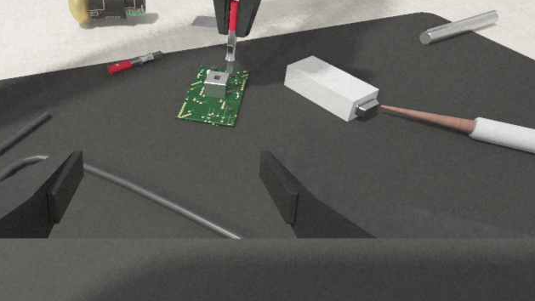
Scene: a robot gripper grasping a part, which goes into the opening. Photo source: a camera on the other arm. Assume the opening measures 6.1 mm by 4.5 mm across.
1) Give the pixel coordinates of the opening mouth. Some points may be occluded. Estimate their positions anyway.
(217, 77)
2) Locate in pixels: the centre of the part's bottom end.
(229, 72)
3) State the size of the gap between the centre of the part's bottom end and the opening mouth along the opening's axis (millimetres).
5
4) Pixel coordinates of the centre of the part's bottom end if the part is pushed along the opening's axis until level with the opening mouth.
(229, 78)
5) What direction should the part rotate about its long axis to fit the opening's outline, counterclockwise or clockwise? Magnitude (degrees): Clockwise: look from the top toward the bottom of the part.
Hard to tell from this view: probably between 21.0 deg clockwise and 40.0 deg counterclockwise. A closer look or another angle would help.
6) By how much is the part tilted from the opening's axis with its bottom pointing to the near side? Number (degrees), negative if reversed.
6.7
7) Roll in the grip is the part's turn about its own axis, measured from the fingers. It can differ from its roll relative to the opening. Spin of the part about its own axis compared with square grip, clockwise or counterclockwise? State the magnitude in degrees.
Unclear from this view: probably between 5.0 deg counterclockwise and 65.0 deg counterclockwise. I'd look again from closer, or from another side.
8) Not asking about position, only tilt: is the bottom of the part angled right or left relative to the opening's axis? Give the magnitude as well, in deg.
1.4 deg left
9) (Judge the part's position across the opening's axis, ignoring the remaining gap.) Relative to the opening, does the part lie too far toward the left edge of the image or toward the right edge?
It lies too far toward the right edge.
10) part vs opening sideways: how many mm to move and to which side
9 mm, left
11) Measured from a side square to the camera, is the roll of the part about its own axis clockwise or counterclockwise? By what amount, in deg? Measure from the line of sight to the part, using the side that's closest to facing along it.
Can't tell exactly from this view: somewhere between 39.0 deg clockwise and 22.0 deg counterclockwise. A closer look or another angle would help.
